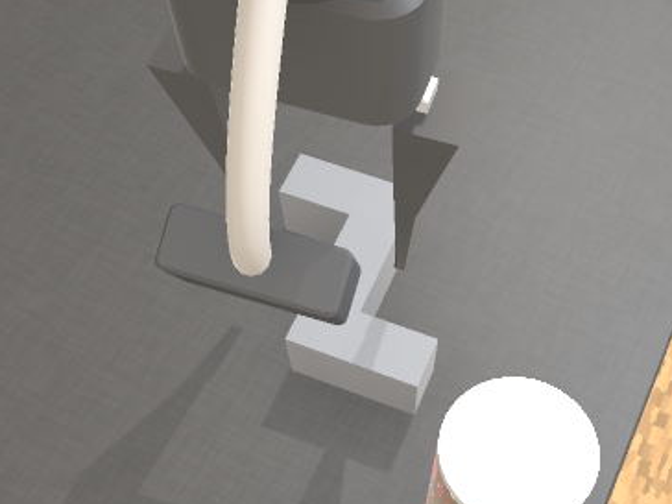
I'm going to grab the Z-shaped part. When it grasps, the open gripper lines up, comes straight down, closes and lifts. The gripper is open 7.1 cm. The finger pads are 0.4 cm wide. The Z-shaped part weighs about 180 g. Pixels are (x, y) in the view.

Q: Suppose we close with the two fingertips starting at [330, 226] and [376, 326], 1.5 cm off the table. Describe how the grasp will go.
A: A finger hits the Z-shaped part on the way in.
